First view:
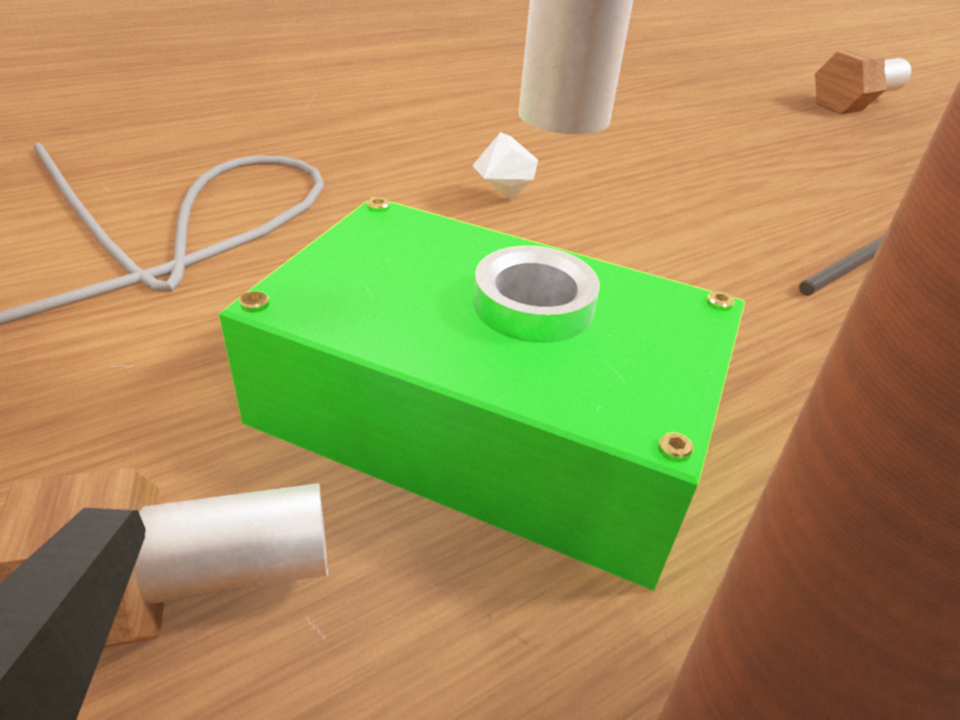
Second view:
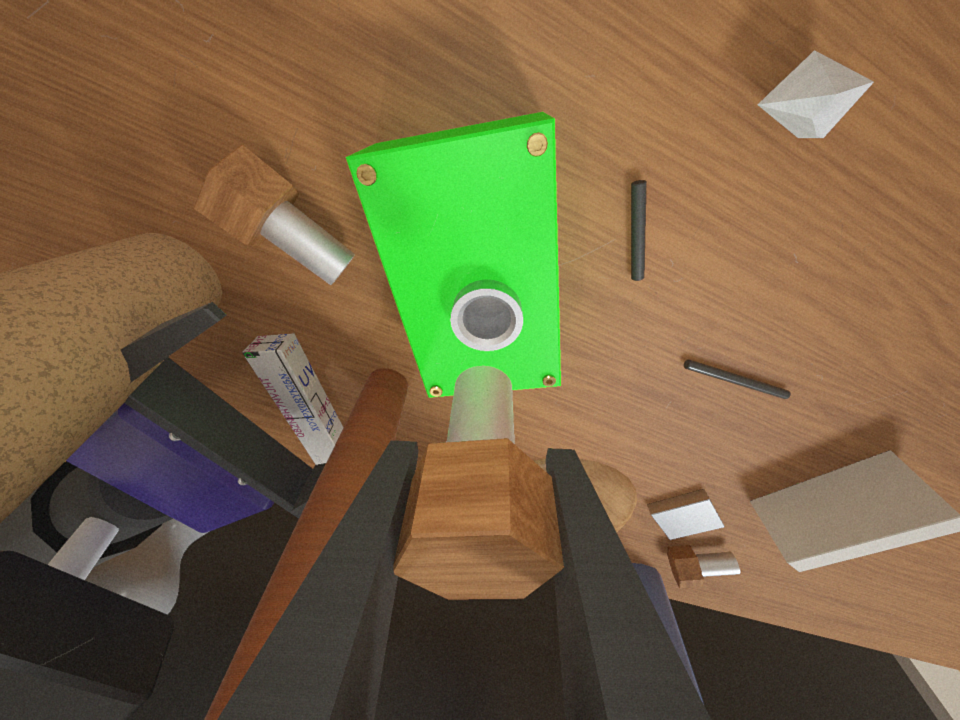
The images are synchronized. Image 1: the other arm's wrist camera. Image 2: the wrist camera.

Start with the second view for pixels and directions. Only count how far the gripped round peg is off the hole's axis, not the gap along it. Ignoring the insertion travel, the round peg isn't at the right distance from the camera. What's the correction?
Bring it closer to the camera.

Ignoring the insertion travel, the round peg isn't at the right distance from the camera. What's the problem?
It's too far from the camera.

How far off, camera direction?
0.7 mm too far from the camera.
